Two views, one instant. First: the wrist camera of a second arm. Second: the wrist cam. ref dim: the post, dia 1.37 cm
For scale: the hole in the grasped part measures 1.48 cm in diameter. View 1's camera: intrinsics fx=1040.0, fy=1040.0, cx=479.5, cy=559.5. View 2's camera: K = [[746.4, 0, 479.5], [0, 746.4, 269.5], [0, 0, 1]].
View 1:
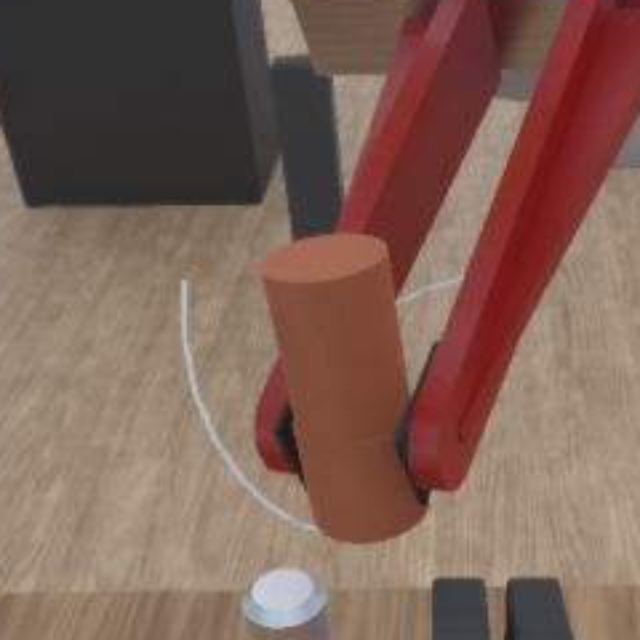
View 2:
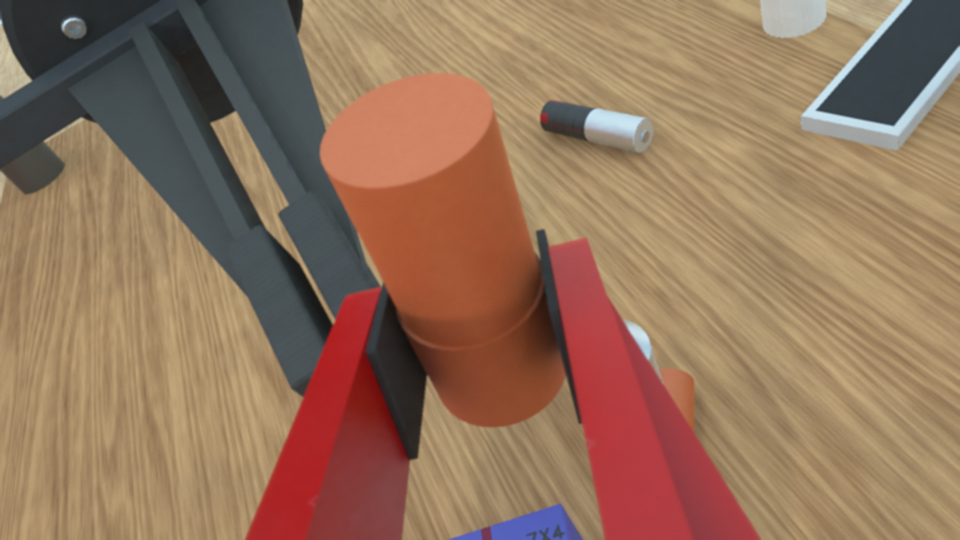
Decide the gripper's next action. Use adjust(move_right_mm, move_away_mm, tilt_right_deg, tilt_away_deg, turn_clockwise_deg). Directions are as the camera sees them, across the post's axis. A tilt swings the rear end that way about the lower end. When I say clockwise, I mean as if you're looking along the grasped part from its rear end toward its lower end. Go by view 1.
adjust(-15.5, -1.3, 4, -5, 0)
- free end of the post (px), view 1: (282, 588)
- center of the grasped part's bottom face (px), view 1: (372, 510)
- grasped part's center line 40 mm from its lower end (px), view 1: (324, 262)
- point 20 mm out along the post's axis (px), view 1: (264, 489)
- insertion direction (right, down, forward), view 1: [0.01, 0.75, 0.66]
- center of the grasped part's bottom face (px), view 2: (501, 368)
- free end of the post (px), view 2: (602, 345)
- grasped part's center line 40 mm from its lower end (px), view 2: (407, 132)
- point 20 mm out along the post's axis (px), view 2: (565, 256)
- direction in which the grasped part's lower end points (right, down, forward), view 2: [0.24, 0.66, 0.71]
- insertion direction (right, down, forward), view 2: [0.35, 0.66, 0.66]
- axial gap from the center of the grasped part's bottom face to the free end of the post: 12 mm
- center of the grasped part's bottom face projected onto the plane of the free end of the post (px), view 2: (529, 418)
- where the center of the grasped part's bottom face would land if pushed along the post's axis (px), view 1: (377, 570)
